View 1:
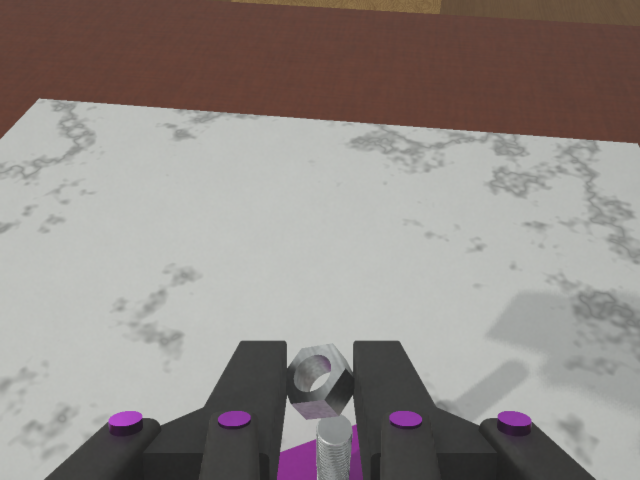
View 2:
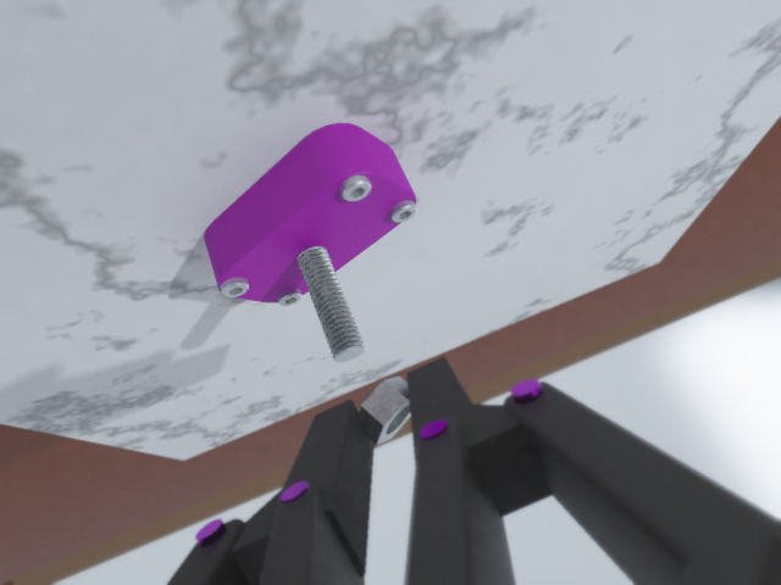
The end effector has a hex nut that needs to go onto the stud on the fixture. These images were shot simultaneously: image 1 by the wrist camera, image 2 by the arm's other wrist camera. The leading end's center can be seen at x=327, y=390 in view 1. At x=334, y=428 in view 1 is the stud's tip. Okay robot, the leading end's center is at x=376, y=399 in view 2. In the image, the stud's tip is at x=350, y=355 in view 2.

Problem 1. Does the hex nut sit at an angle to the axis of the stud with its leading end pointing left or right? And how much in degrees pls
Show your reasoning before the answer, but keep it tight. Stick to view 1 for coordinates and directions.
Leading end at x=327, y=390
10 mm back along its center line: x=304, y=364
If it were straight, that would be at x=327, y=360
The difference has a component of 23.2 px left
At about 5.12 px/mm, that's 23.2 / 5.12 = 4.5 mm
Its tail end leans asin(4.5 / 10) = 27° that way, so its leading end points right
Answer: 27 deg right
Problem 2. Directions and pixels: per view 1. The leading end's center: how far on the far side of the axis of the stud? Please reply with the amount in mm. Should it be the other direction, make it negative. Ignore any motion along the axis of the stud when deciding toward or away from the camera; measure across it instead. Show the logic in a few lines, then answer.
View 1: leading end at x=327, y=390, stud at x=334, y=428
View 2: leading end at x=376, y=399, stud at x=350, y=355
Let g be the gap along the axis, d the offset away from view 1's camera, and s the offset to the right in view 1
s ≈ -1.7 mm
In view 1 it looks 7.5 mm out along the axis: 0.5 g + 0.87 d + 0.01 s = 7.5
In view 2 it looks 11.5 mm out along the axis: 0.95 g + 0.31 d + 0.05 s = 11.5
Solving: g = 11.5 mm, d = 2.0 mm
Answer: 2.0
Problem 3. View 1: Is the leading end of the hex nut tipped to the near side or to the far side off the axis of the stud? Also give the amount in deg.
1 deg to the far side
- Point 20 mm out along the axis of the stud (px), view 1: x=336, y=374
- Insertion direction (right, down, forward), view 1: [0.00, 0.74, 0.68]
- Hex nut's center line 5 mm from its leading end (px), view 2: x=393, y=414
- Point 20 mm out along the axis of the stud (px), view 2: x=381, y=437
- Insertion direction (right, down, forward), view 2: [-0.37, -0.85, 0.38]
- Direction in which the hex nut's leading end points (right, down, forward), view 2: [-0.74, -0.56, 0.38]
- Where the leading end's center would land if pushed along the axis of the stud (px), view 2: x=358, y=354
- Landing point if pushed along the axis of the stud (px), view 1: x=327, y=420
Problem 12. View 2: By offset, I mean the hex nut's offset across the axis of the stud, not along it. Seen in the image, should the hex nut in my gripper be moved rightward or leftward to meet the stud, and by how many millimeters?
Leftward, 2.0 mm
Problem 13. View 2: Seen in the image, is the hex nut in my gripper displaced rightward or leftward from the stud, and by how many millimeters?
Rightward, 2.0 mm
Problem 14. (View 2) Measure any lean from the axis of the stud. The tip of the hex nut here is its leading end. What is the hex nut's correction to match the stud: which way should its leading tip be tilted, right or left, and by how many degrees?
Right, 26 degrees
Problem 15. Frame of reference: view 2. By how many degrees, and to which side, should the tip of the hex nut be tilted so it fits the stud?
26° to the right
